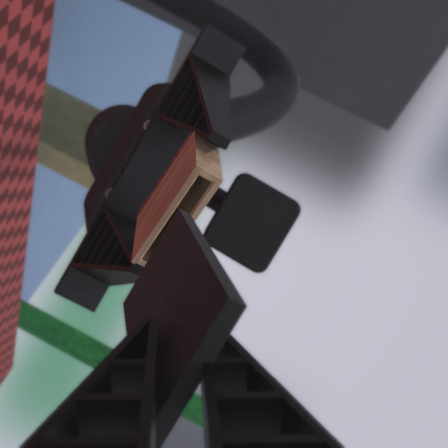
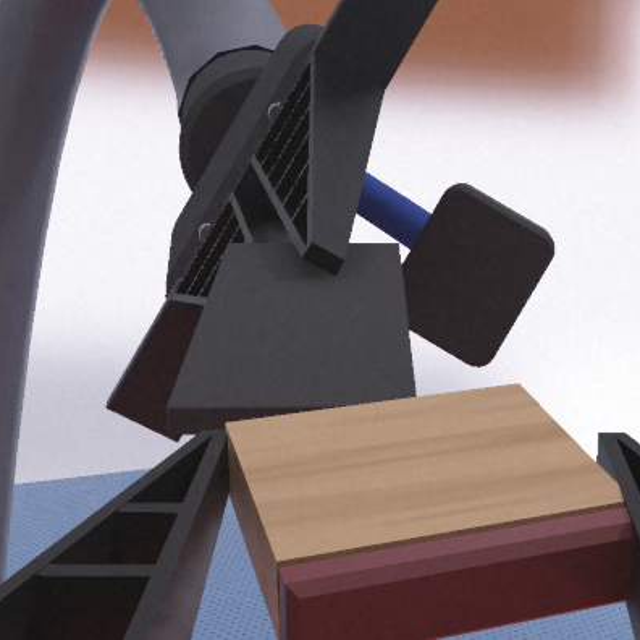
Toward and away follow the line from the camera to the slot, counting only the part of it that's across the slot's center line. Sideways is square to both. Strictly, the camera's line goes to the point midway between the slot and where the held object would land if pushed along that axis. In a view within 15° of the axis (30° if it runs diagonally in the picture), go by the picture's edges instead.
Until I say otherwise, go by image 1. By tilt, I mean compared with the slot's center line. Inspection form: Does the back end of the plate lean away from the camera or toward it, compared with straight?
The back end leans 14.0° toward the camera.
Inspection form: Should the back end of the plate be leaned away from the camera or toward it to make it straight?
The back end should be leaned 14.0° away from the camera.
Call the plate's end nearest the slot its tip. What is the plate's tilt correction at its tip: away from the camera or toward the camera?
The tip needs 14.0° toward the camera.
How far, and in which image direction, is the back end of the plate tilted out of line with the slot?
6.6° to the right
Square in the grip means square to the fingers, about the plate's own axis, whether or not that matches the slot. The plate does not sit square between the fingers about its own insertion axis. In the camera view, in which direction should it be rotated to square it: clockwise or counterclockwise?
Counterclockwise
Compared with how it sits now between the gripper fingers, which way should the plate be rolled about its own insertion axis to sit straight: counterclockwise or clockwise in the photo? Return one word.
counterclockwise
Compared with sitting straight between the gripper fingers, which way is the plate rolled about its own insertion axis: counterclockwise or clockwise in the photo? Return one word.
clockwise
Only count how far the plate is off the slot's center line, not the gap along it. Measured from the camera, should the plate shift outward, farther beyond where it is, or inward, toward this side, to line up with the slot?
Inward
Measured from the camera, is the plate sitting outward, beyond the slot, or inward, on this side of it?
Outward
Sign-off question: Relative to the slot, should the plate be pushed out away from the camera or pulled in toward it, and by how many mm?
In toward the camera, 7 mm
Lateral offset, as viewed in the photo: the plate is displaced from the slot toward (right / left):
Left
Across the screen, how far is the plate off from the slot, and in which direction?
5 mm to the left
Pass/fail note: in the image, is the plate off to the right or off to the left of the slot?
Off to the left
